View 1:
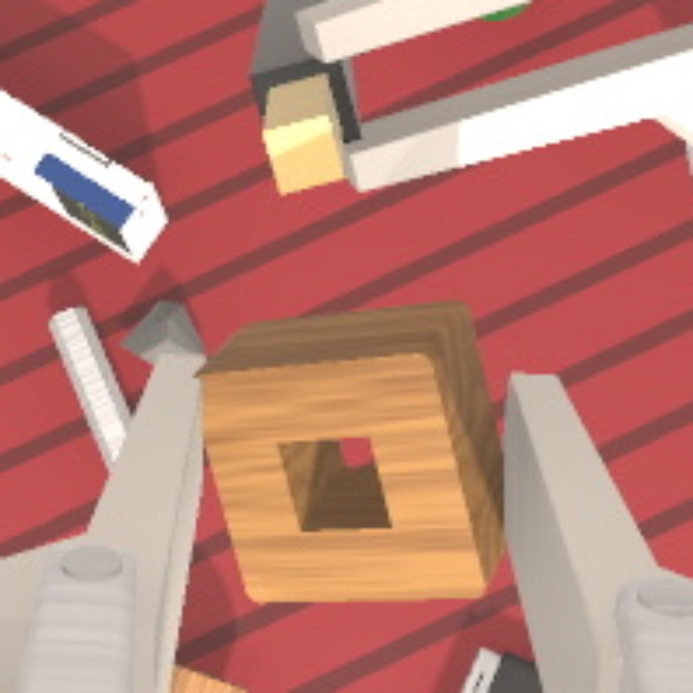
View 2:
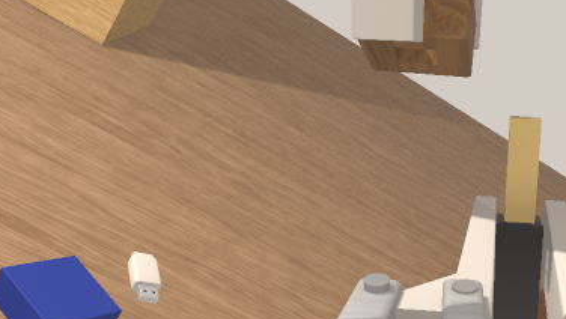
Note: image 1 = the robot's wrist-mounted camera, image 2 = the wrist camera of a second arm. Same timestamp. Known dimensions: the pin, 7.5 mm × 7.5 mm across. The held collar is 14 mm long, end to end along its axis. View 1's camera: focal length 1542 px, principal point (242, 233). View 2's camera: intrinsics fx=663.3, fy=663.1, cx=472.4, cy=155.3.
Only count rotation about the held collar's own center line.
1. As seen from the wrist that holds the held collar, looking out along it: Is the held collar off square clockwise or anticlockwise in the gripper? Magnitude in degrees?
Anticlockwise, 17.9°
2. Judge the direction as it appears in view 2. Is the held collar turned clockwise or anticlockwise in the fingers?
Clockwise
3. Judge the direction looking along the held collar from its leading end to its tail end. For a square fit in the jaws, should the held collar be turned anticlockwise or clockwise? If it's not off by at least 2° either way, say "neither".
Anticlockwise
